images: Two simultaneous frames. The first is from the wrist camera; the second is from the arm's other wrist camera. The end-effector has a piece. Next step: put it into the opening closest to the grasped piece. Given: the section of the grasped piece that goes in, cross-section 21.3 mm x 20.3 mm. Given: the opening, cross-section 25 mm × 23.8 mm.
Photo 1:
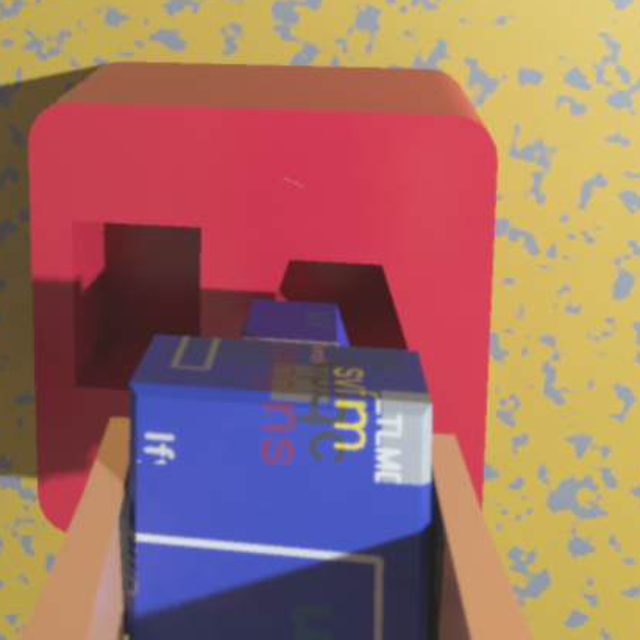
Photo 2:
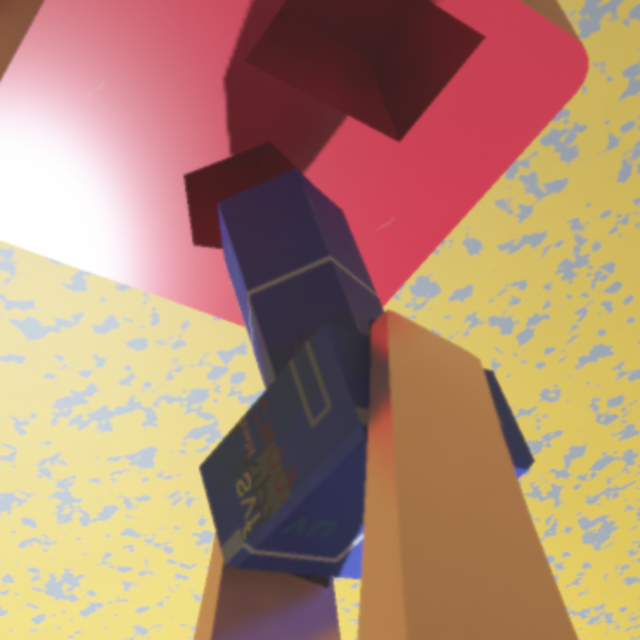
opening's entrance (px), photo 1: (334, 321)
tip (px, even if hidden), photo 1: (293, 355)
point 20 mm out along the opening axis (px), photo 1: (333, 376)
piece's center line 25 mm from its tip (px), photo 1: (287, 417)
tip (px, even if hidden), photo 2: (274, 218)
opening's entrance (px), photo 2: (250, 204)
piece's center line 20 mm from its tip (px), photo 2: (307, 308)
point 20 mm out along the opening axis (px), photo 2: (267, 283)
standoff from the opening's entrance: 11.5 mm
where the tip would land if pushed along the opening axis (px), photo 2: (264, 174)
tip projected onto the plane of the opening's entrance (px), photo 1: (296, 325)
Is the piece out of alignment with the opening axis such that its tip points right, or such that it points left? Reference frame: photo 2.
left
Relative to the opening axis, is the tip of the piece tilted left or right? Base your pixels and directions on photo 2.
left
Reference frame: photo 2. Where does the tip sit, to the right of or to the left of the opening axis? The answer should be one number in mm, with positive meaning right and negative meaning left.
3.5
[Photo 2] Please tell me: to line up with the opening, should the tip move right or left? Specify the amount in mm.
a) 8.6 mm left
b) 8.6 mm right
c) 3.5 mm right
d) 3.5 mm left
d
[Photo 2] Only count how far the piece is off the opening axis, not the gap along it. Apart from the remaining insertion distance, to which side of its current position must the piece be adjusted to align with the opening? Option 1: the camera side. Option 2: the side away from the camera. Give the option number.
2
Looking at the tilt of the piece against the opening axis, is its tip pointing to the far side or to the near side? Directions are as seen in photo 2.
near side
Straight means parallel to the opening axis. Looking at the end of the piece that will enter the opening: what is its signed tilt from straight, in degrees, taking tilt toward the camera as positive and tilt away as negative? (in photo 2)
5°
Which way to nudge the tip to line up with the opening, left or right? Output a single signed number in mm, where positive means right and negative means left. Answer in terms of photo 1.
6.3
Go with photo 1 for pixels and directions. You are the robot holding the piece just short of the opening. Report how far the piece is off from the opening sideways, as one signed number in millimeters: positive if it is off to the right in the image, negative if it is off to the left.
-6.3 mm
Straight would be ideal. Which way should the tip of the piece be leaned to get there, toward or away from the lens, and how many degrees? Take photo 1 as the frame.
Toward the lens, 7°
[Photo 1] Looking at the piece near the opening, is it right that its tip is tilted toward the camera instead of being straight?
No
